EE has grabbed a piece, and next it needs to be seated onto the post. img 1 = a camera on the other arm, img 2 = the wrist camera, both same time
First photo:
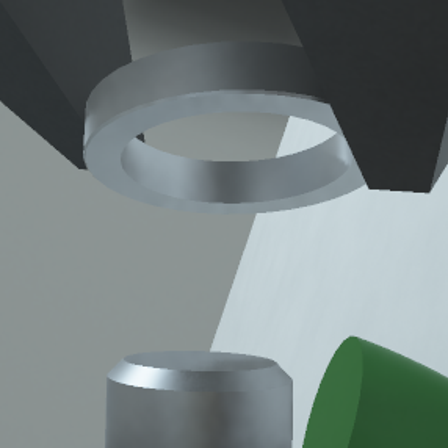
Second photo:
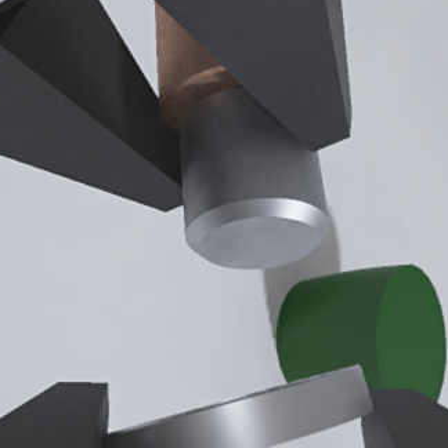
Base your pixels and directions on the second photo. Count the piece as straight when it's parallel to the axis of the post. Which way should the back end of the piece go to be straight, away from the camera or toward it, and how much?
Toward the camera, 16 degrees.
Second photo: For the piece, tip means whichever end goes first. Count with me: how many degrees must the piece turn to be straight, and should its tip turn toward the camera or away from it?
16 degrees, away from the camera.
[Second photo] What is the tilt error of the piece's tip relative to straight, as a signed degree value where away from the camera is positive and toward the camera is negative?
-16°
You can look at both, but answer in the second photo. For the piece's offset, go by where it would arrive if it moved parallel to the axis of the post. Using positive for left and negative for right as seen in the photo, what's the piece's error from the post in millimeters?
+6.2 mm
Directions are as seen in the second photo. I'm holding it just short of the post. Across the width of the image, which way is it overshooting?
To the left.
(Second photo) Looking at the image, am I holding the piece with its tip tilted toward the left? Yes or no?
Yes
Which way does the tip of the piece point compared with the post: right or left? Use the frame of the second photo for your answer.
Left
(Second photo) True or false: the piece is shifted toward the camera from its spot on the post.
True
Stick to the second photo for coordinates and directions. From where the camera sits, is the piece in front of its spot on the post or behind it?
in front
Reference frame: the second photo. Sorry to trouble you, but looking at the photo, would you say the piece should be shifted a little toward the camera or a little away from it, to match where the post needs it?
away
